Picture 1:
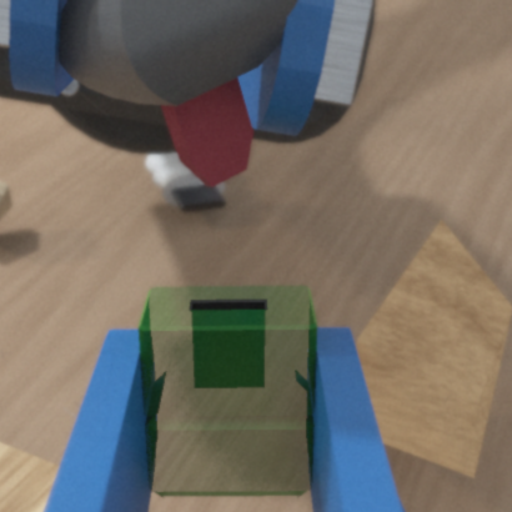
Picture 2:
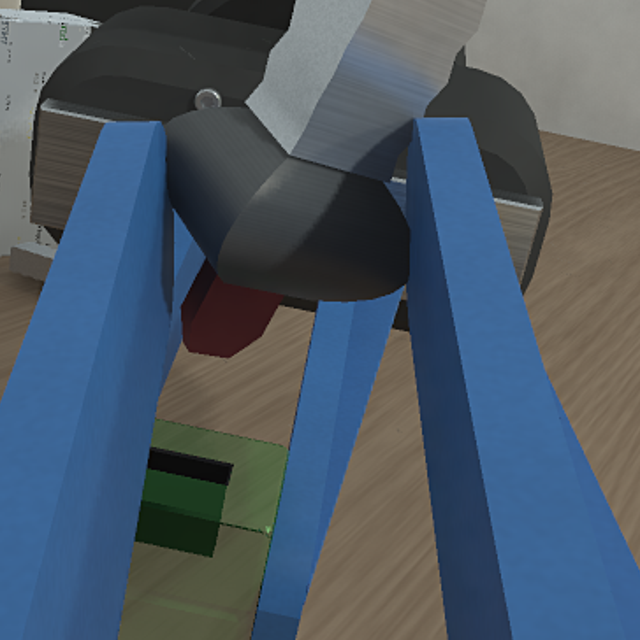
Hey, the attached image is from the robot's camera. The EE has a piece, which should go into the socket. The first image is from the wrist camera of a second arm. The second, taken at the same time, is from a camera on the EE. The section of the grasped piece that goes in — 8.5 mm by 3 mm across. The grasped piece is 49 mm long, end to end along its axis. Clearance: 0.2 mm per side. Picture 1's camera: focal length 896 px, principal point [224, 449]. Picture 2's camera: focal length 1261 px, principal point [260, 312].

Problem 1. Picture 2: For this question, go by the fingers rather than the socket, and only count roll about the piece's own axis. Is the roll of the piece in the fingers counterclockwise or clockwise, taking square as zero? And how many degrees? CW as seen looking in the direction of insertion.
counterclockwise, 28°
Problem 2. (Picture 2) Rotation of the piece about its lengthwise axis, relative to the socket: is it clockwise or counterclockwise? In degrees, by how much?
counterclockwise, 33°
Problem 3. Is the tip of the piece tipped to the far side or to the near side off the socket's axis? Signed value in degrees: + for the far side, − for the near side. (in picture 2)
-4
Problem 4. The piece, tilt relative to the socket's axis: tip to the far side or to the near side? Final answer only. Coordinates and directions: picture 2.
near side
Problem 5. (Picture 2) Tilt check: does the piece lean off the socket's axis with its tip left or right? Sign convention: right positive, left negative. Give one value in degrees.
-17
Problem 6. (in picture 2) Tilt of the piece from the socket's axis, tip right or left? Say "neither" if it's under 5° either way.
left
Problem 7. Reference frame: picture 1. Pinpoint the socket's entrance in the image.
[228, 304]
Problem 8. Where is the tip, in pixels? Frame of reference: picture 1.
[226, 177]
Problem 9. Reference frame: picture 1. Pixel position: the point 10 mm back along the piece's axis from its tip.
[199, 90]
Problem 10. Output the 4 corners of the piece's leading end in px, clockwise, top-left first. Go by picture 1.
[205, 185], [239, 168], [247, 169], [213, 187]
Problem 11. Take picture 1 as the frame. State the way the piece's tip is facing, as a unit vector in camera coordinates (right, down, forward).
[0.30, 0.79, 0.53]
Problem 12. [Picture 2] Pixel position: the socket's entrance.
[187, 465]
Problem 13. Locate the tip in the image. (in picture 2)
[206, 350]
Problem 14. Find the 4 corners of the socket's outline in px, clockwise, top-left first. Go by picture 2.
[150, 448], [230, 465], [225, 483], [144, 466]
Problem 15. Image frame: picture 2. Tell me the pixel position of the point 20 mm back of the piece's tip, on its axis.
[294, 185]
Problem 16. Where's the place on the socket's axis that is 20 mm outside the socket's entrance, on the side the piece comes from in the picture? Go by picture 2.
[213, 307]
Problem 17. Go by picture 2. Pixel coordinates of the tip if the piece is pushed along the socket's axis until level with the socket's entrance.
[186, 468]
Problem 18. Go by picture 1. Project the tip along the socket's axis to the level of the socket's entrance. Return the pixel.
[228, 303]
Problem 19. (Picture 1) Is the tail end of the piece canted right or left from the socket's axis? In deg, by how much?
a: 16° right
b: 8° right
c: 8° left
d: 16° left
d
